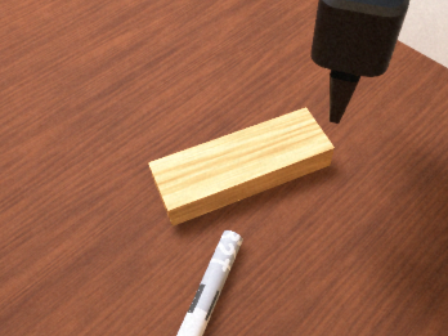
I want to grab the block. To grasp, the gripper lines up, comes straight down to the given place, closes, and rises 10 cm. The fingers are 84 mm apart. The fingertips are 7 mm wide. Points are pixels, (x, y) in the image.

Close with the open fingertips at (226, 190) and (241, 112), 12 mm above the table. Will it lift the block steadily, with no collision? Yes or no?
No
